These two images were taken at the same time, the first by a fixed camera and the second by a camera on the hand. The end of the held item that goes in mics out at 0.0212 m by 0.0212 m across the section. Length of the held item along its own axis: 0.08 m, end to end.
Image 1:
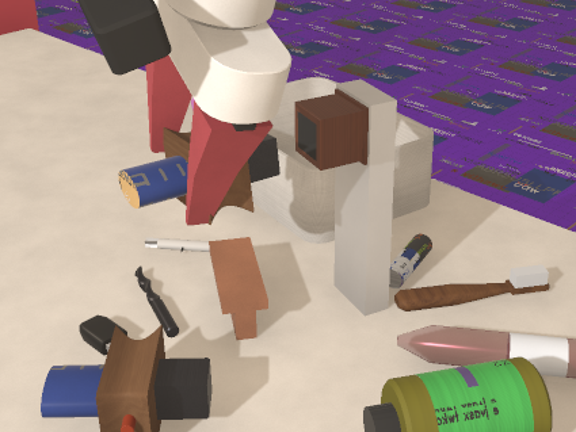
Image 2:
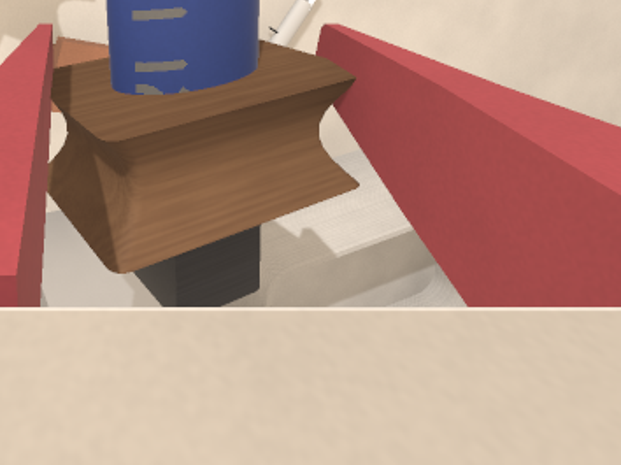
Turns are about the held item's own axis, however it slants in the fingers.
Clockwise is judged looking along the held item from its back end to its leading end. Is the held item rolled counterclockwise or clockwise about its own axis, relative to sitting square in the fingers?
counterclockwise
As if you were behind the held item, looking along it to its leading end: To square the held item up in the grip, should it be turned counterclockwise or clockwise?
clockwise
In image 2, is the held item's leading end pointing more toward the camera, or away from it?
away
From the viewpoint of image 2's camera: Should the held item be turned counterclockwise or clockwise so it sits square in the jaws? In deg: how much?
23° clockwise
